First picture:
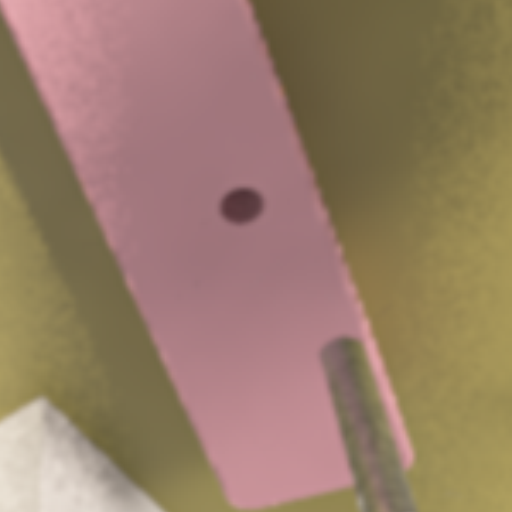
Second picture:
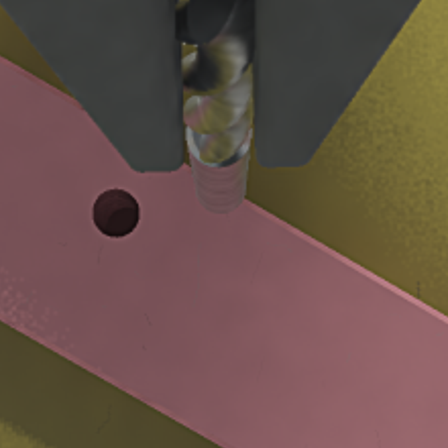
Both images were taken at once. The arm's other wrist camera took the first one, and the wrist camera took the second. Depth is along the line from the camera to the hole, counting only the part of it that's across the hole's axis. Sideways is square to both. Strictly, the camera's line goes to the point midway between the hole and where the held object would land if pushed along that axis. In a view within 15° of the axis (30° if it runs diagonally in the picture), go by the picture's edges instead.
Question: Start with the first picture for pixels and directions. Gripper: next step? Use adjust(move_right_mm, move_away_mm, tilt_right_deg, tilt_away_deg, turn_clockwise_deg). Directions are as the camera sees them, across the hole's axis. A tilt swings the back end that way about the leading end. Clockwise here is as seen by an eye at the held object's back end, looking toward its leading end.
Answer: adjust(-7.2, -10.6, 0, 0, 0)

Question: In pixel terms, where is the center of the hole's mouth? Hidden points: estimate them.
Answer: [241, 206]

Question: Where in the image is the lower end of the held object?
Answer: [342, 351]

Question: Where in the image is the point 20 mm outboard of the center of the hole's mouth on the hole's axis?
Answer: [260, 286]

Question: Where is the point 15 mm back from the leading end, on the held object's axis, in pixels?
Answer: [364, 428]

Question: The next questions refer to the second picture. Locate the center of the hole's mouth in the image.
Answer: [116, 213]

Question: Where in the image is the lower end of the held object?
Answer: [220, 188]

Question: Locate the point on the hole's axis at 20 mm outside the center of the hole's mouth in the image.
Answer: [101, 191]

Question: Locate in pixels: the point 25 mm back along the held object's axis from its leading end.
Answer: [219, 149]

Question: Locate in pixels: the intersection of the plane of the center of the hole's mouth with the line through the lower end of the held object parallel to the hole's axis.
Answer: [221, 214]

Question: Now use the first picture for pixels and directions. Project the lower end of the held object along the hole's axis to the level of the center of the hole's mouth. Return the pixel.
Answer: [313, 255]
